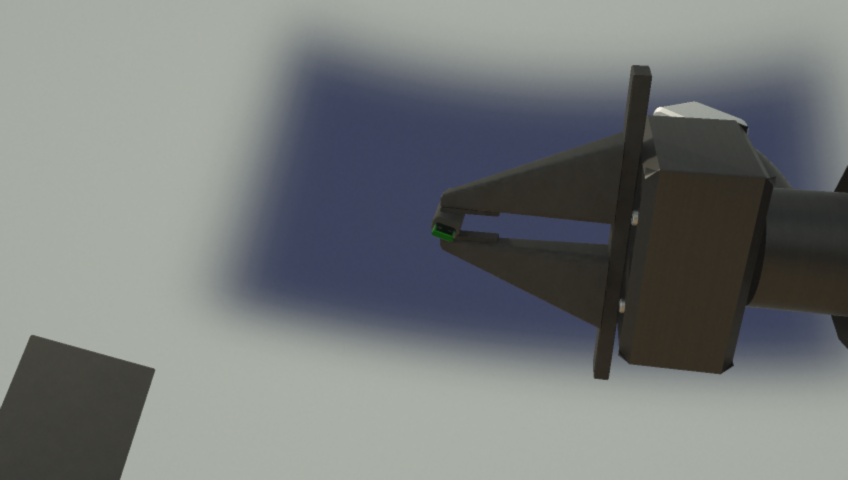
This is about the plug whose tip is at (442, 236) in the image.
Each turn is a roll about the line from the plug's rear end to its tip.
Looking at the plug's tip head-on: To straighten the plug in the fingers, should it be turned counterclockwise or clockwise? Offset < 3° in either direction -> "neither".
counterclockwise
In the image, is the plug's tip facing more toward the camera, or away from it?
toward
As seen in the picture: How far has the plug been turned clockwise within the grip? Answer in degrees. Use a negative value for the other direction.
16
